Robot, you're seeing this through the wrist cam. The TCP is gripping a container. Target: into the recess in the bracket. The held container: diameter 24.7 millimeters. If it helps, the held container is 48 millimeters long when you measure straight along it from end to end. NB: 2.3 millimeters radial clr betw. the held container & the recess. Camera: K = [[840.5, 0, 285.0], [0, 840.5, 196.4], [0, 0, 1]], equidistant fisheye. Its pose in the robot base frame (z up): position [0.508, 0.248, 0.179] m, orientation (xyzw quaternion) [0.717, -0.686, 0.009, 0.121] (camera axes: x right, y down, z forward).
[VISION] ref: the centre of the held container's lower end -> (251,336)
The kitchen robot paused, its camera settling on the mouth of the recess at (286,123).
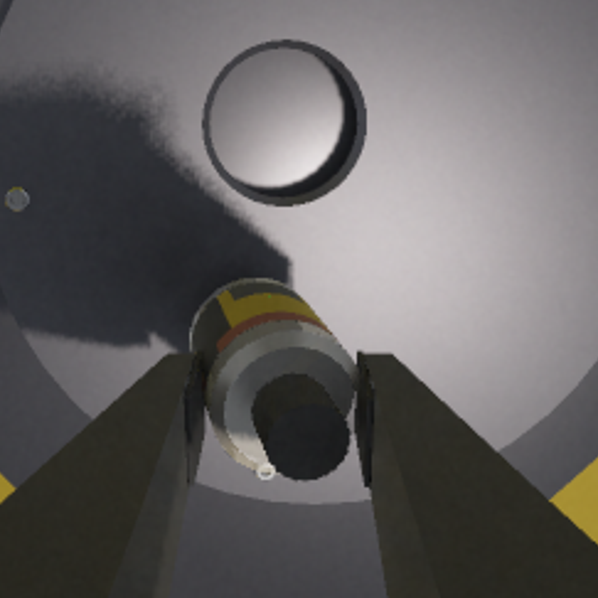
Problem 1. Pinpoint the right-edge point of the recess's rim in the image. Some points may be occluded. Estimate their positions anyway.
(359,123)
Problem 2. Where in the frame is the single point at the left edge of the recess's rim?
(210,125)
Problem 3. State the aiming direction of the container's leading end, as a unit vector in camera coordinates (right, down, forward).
[-0.20, -0.16, 0.97]
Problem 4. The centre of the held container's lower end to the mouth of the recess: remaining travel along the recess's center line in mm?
Unclear when looking along the axis: roughly 0 to 14 mm. A look from the side would help.
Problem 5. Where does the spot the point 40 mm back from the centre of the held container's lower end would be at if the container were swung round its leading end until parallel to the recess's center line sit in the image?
(289,421)
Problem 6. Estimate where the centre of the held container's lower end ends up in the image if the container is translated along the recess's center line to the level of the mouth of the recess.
(247,326)
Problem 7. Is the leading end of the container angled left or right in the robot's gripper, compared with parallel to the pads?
Left
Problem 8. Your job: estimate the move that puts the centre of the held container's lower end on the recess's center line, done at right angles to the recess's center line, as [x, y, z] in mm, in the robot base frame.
[40.7, -5.5, 0.0]
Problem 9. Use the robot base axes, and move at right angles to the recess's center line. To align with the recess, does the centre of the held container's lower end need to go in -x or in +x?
+x
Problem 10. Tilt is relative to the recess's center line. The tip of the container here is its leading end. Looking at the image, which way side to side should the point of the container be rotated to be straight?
Right
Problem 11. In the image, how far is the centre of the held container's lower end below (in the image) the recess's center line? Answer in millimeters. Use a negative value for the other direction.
40
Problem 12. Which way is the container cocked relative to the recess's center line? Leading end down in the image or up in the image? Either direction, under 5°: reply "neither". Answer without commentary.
neither
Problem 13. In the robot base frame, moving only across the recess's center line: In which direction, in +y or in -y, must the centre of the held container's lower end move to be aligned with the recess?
-y
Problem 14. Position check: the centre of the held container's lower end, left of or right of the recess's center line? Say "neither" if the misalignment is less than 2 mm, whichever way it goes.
Left
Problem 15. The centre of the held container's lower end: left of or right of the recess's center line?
Left
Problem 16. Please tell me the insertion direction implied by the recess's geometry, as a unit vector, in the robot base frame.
[0.00, 0.00, -1.00]
